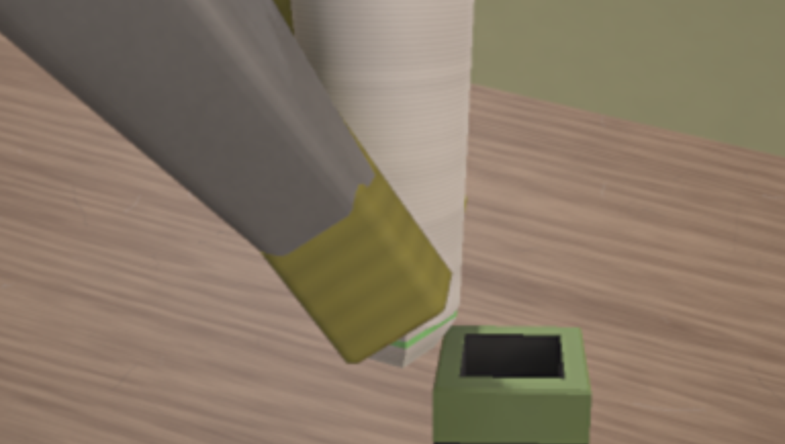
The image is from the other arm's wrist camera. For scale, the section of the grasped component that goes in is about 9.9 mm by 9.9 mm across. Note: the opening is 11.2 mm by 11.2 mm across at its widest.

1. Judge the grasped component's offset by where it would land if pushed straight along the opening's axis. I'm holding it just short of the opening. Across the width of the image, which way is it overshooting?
To the left.
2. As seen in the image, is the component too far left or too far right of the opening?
Too far left
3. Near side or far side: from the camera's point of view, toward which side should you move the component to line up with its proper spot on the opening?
Near side
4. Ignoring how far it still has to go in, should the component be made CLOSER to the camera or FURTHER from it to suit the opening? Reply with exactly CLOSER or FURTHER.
CLOSER
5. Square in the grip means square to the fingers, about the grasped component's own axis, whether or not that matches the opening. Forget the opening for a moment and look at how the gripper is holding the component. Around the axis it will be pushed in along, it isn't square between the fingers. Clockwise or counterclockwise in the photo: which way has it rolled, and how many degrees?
clockwise, 28 degrees
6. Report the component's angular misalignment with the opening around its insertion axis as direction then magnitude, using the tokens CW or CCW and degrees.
CW 28
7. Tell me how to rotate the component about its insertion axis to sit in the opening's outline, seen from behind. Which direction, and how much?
Counterclockwise, 28 degrees
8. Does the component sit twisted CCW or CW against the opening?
It sits twisted 28° CW.
